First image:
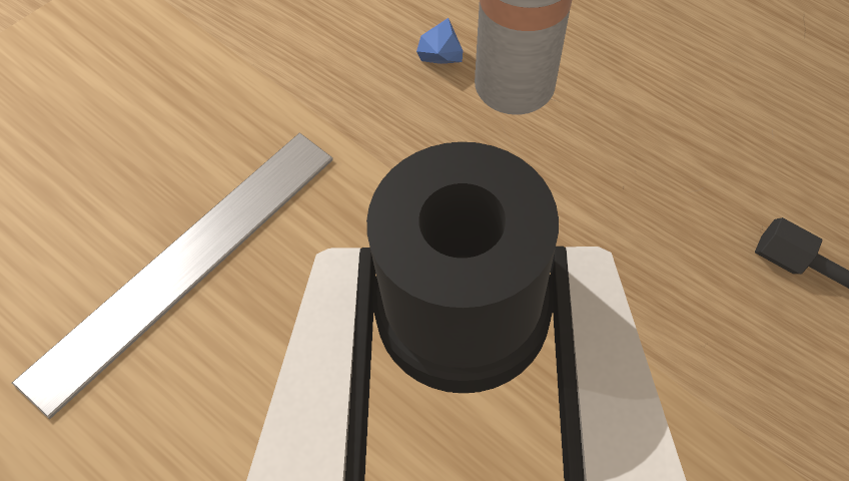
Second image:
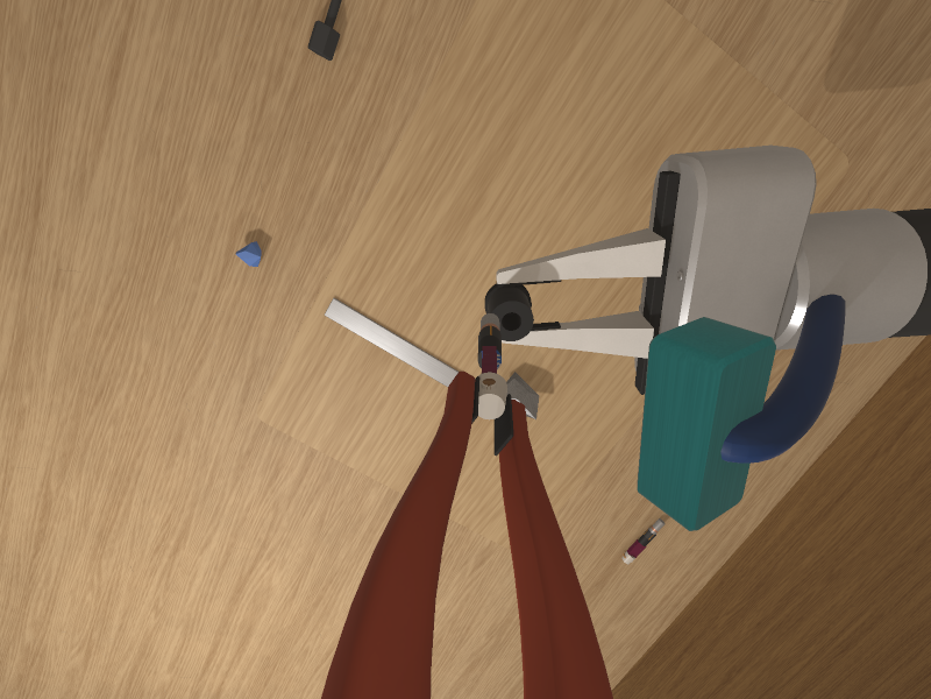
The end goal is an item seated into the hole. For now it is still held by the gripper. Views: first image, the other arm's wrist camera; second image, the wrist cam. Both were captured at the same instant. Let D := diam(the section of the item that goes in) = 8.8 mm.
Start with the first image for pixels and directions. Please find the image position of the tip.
(514, 85)

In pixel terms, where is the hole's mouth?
(462, 219)

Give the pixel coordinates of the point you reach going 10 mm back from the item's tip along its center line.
(523, 15)

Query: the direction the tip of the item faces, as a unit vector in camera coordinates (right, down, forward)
[0.02, 0.53, 0.85]

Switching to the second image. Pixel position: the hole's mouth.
(511, 321)

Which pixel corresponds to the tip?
(490, 321)

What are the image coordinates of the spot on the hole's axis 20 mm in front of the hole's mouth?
(515, 340)

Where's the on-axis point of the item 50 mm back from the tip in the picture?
(489, 374)

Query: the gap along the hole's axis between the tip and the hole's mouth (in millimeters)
10.6 mm

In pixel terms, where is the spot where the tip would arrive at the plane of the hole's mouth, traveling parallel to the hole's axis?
(489, 312)

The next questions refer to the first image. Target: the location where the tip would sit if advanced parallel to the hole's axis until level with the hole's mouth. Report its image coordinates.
(509, 142)

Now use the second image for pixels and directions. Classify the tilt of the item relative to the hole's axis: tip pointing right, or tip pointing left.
right

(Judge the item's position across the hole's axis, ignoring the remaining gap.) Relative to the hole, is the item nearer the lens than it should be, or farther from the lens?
Nearer

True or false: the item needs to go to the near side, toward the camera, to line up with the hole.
False

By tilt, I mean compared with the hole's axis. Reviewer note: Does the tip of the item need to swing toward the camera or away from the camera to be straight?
The tip needs to swing 2° toward the camera.

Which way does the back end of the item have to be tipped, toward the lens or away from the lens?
Away from the lens

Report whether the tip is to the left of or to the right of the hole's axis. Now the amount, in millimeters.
left, 10.2 mm
